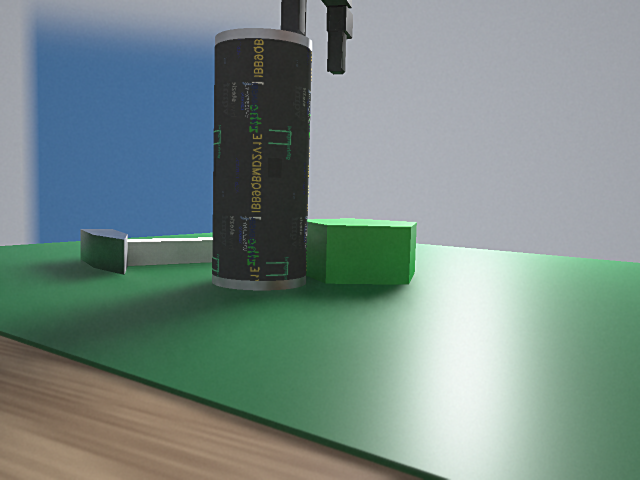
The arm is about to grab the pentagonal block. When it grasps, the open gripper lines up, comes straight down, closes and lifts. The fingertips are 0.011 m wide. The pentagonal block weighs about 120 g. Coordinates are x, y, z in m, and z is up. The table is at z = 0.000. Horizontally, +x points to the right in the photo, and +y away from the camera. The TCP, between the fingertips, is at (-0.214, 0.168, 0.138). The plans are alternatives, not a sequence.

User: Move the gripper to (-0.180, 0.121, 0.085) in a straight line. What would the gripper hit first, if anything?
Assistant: The can

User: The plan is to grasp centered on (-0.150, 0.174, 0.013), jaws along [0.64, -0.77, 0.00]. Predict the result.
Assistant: It slips out as the fingers close.

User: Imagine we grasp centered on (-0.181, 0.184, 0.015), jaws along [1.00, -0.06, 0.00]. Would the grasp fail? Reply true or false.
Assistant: true

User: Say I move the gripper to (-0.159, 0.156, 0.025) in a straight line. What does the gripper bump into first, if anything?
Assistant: The can

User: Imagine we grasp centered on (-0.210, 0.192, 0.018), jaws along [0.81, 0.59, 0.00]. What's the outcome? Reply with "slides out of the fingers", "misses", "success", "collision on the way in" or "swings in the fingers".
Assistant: misses

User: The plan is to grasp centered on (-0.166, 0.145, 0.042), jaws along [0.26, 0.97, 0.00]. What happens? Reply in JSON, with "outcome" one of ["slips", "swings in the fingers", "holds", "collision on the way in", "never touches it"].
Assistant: {"outcome": "never touches it"}

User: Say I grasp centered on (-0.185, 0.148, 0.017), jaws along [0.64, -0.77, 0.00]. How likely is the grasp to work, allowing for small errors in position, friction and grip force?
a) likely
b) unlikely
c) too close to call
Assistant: a

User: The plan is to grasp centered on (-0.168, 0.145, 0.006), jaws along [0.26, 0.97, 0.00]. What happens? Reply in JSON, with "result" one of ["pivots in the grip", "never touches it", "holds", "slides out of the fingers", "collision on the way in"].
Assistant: {"result": "holds"}

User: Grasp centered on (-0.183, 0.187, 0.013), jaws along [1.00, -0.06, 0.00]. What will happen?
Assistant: A finger catches its edge, and pushes it aside.

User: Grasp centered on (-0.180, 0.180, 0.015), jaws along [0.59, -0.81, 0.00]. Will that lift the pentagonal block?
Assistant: No.

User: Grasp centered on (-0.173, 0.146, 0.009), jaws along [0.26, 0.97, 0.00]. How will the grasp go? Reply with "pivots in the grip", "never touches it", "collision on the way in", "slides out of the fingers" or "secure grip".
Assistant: secure grip

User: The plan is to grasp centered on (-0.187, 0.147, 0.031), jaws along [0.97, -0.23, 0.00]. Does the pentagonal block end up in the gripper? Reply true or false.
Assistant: true
